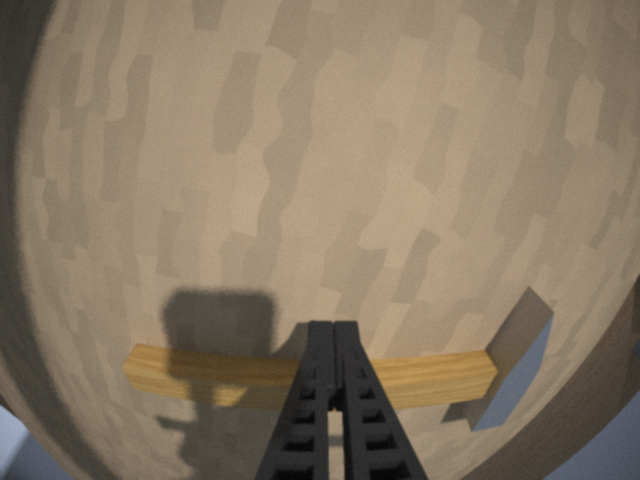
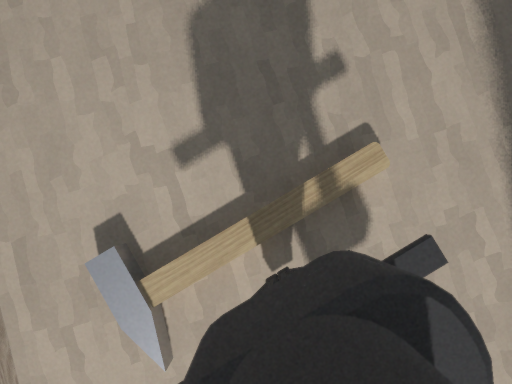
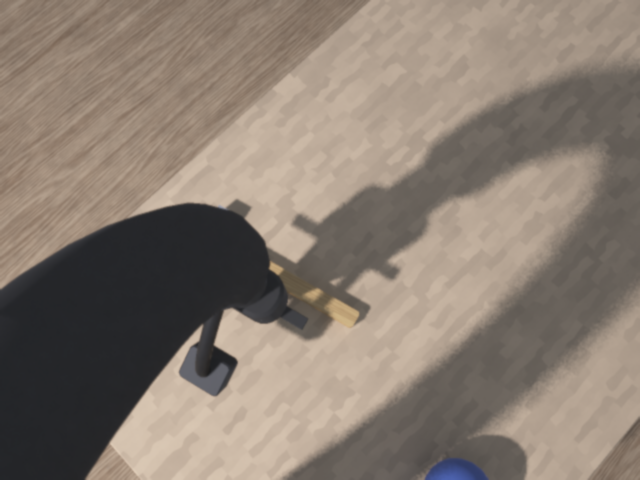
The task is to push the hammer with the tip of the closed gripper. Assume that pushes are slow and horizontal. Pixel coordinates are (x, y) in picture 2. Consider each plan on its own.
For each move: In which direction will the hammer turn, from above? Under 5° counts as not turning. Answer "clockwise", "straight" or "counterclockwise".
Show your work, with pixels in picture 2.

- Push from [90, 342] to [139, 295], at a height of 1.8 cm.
Center of mass: [148, 287]
The line of the push goes through the center of mass.
That leaves almost no lever to turn it.
Answer: straight

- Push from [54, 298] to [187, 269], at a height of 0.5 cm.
Center of mass: [148, 287]
Looking along the push, its line passes 0.6 cm left of the center of mass.
Pushing on the left turns it clockwise.
Answer: clockwise

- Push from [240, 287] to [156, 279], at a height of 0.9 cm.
Center of mass: [148, 287]
Looking along the push, its line passes 0.6 cm right of the center of mass.
Pushing on the right turns it counterclockwise.
Answer: counterclockwise

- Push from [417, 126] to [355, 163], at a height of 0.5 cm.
Center of mass: [148, 287]
Looking along the push, its line passes 0.1 cm right of the center of mass.
That leaves almost no lever to turn it.
Answer: straight

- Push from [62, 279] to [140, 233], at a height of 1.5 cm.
Center of mass: [148, 287]
Looking along the push, its line passes 3.5 cm left of the center of mass.
Pushing on the left turns it clockwise.
Answer: clockwise
